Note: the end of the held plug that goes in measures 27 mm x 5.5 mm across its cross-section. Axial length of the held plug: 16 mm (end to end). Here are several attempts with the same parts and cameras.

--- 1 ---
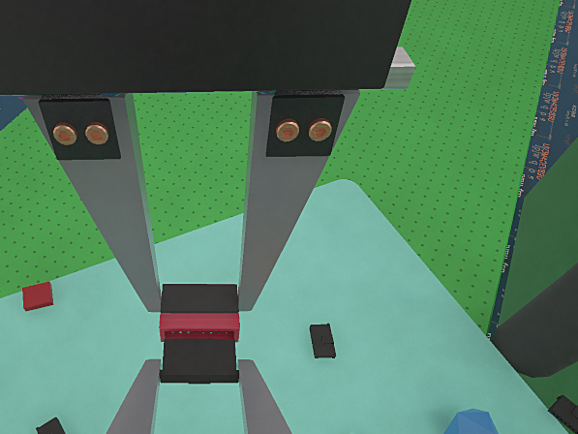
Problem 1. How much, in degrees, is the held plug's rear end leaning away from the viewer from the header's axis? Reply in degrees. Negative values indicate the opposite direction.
0
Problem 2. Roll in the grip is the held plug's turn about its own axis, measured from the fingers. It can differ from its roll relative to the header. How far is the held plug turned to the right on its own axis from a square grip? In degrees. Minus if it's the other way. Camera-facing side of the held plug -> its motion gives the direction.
0
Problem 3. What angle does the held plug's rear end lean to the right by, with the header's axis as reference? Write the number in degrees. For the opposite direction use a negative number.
0
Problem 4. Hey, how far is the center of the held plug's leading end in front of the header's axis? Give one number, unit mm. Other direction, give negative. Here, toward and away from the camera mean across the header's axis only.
0

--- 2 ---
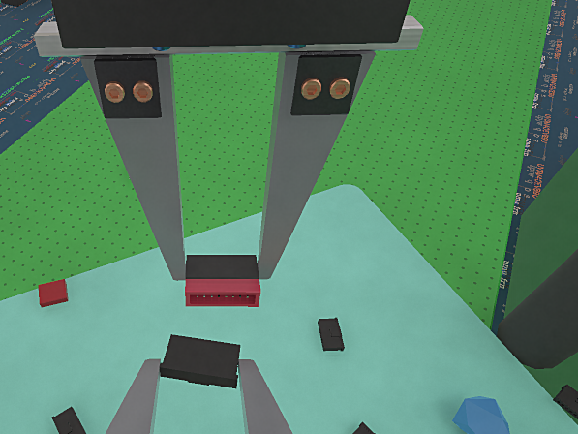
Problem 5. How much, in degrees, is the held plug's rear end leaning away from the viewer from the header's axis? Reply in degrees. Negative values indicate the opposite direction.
0
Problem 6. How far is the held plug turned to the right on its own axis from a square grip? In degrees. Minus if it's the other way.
0
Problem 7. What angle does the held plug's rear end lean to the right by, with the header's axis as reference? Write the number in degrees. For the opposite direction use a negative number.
-10
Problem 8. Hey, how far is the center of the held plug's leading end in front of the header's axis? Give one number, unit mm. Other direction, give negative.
-2

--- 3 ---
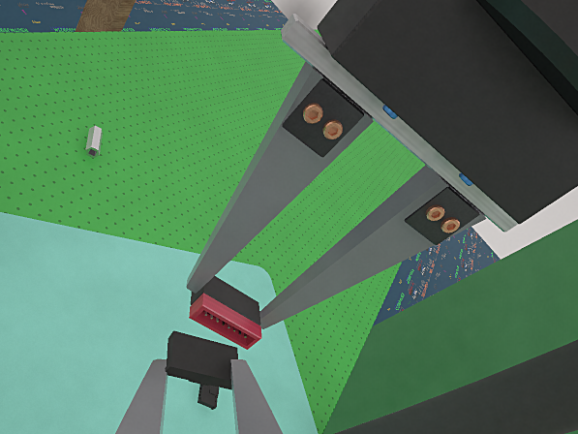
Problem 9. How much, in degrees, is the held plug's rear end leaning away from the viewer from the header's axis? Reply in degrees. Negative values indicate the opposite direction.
8
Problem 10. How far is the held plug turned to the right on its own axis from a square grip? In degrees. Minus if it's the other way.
24
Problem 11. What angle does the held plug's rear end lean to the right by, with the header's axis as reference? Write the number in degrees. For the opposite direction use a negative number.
2
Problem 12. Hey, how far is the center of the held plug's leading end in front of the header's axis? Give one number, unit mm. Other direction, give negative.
5

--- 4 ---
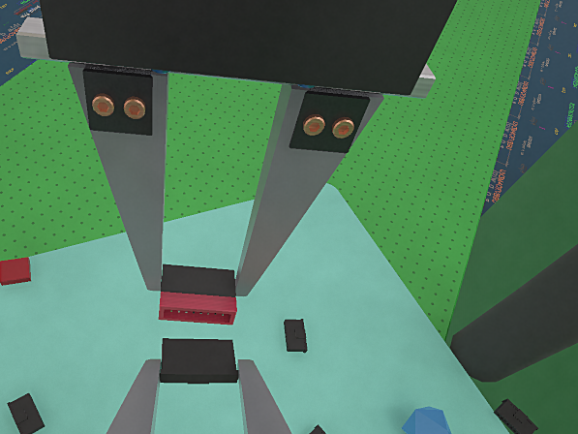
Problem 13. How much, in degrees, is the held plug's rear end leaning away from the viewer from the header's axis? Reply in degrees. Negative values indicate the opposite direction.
-2
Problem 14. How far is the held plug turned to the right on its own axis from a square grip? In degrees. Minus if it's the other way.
6
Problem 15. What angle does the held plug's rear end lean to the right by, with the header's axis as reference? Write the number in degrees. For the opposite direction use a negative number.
4
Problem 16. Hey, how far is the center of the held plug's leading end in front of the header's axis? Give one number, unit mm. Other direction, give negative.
0
